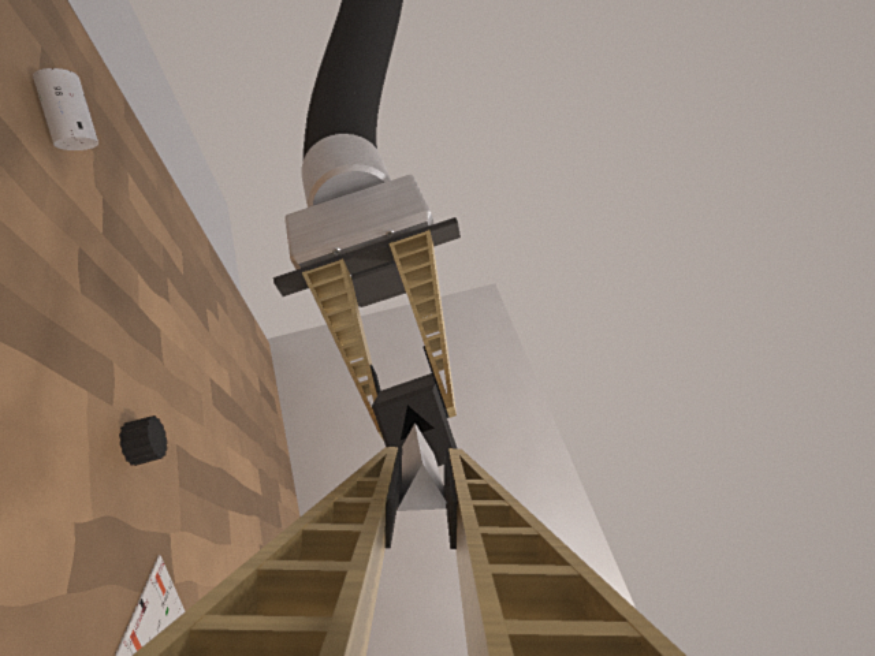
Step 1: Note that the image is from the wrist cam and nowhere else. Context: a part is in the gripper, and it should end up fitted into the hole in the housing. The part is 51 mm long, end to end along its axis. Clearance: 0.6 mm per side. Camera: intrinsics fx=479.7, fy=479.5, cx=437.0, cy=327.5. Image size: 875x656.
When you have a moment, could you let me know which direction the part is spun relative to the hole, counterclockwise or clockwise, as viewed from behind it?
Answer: Clockwise

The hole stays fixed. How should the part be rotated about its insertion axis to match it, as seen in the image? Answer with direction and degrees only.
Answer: counterclockwise 18 degrees

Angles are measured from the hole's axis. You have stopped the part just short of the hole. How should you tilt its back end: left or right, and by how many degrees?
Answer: Left, 2°

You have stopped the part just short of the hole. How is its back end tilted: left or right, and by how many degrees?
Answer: Right, 2°

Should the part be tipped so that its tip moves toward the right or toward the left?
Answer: Its tip should move toward the right.

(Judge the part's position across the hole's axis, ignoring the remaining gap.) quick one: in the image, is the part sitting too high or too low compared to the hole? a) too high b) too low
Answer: b

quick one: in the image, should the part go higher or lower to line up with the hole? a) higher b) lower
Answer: a

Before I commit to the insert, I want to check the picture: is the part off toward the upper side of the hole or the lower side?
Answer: It's off toward the lower side in the picture.
